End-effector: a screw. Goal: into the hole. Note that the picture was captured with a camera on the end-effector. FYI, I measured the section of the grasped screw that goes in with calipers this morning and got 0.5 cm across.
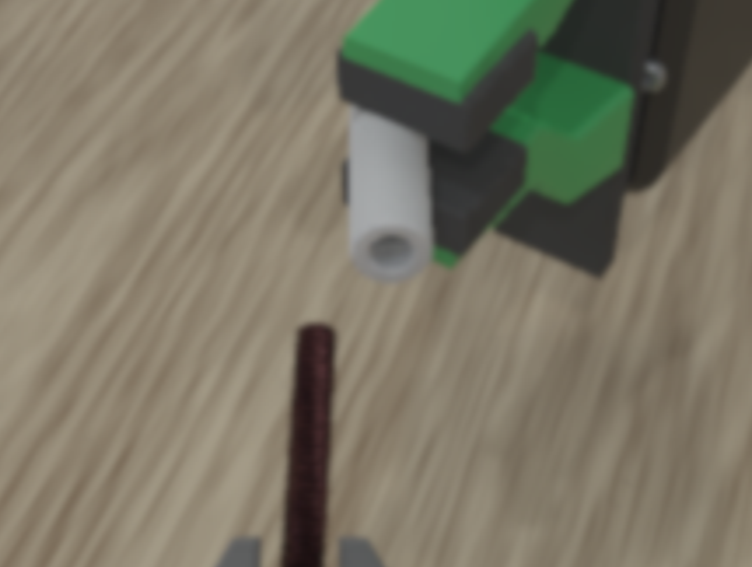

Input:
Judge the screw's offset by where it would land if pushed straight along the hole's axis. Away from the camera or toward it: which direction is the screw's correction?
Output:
Away from the camera.
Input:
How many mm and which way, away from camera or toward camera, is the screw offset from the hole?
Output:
1.5 mm toward the camera.
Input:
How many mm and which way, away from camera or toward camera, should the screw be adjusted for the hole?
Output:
1.5 mm away from the camera.
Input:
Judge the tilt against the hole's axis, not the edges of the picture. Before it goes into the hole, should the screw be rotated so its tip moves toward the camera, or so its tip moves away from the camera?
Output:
It should be rotated so its tip moves away from the camera.
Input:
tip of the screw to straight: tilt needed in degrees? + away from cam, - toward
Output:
+10°
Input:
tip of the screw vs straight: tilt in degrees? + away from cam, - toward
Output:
-10°
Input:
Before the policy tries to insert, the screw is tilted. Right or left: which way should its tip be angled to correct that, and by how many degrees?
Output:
Left, 2 degrees
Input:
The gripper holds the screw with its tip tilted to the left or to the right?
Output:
The tip is tilted to the right.
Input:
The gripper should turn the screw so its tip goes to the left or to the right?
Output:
So the tip goes to the left.
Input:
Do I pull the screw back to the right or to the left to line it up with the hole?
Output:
right
